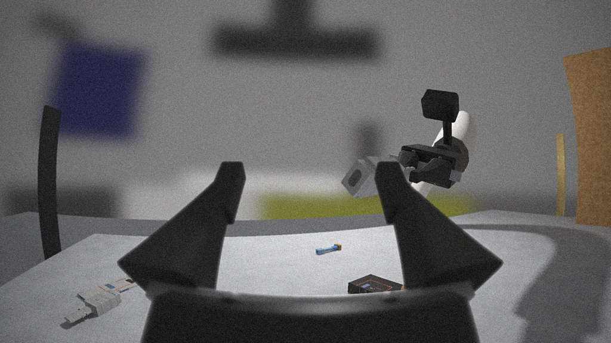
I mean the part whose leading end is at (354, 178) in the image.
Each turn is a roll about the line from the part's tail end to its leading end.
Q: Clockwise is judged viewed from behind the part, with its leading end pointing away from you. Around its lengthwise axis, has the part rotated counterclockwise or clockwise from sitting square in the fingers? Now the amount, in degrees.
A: Counterclockwise, 27°
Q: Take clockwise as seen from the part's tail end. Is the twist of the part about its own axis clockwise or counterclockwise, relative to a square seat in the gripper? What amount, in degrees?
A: Counterclockwise, 27°
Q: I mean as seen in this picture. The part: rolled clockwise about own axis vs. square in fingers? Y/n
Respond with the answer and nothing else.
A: Yes
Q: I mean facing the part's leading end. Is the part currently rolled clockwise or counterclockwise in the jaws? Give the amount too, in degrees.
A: Clockwise, 27°
